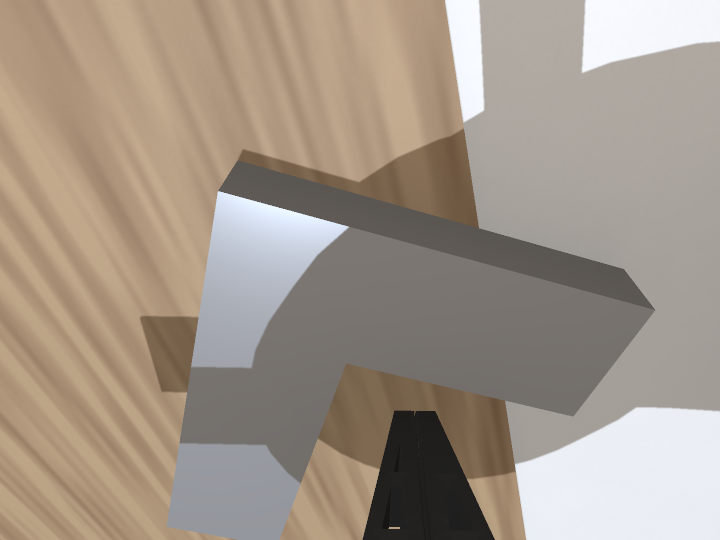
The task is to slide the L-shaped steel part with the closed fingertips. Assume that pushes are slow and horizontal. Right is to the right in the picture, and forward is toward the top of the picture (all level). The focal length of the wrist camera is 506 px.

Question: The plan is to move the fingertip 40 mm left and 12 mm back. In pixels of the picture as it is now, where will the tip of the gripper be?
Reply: (238, 456)

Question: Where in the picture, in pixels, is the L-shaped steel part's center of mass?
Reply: (330, 367)

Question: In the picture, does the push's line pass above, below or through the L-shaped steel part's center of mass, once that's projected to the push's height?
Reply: Below it

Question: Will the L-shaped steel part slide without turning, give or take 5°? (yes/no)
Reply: no
